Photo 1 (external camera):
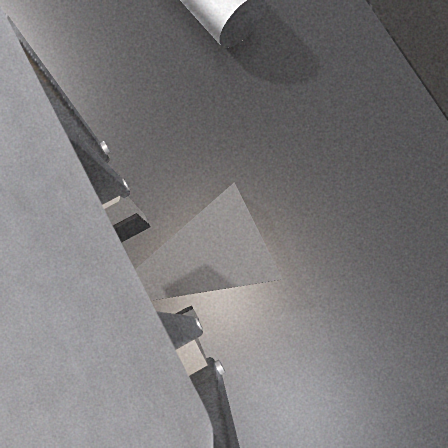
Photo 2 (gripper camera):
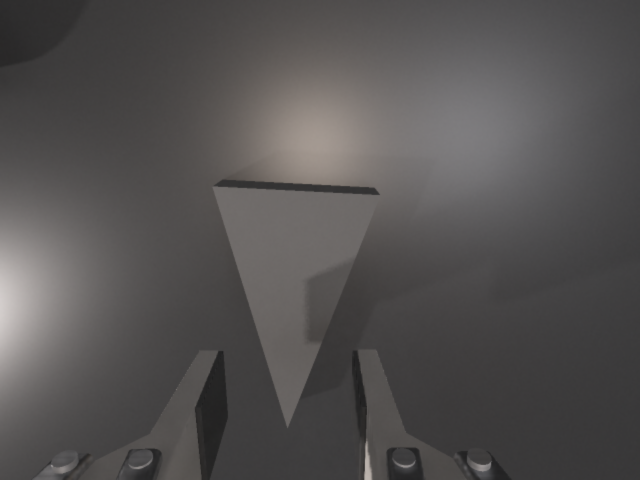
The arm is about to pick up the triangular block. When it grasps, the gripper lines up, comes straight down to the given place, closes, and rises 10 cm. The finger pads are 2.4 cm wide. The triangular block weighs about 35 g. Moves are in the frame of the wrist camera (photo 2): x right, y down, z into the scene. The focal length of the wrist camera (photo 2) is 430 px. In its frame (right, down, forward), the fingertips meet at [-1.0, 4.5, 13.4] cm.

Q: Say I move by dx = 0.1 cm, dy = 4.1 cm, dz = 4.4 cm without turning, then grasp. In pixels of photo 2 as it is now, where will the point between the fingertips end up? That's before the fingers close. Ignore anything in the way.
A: [300, 447]

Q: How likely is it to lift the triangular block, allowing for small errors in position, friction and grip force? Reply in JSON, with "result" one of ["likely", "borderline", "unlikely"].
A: {"result": "unlikely"}

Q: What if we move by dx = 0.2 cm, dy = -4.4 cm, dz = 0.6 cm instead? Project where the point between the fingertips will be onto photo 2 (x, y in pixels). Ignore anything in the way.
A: [294, 242]

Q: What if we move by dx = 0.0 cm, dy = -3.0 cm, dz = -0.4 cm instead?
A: [287, 290]

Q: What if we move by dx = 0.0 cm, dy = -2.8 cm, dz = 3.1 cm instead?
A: [294, 283]
